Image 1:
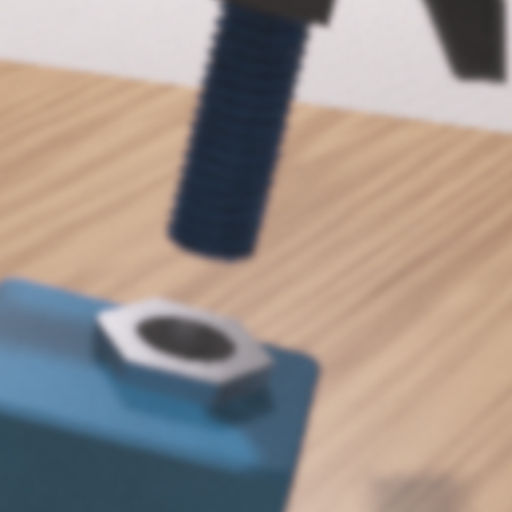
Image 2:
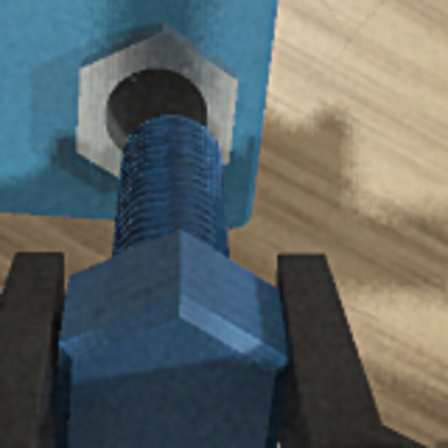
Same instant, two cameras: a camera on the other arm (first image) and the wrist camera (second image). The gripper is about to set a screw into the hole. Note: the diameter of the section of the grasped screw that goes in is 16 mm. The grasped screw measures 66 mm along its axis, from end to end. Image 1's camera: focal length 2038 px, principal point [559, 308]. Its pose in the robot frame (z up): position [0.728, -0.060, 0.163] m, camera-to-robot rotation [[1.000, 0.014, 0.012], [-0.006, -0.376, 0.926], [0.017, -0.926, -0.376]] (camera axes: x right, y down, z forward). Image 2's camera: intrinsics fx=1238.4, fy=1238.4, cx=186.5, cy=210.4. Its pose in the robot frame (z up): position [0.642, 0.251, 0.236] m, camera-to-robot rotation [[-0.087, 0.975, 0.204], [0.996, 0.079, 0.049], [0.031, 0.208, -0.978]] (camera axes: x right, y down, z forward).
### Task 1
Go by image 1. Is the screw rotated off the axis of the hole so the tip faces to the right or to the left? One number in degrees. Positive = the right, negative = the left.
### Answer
0
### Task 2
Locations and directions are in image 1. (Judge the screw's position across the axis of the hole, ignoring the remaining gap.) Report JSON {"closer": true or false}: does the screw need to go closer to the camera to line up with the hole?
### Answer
{"closer": true}
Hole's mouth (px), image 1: [185, 338]
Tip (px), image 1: [210, 243]
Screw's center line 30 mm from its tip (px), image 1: [251, 75]
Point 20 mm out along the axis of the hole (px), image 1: [212, 230]
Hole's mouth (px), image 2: [156, 116]
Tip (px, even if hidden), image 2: [171, 159]
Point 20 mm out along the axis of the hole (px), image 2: [154, 168]
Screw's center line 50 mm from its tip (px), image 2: [170, 335]
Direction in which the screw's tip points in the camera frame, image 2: [-0.01, -0.46, 0.89]
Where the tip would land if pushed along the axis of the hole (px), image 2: [171, 117]
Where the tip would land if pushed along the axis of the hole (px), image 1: [188, 332]
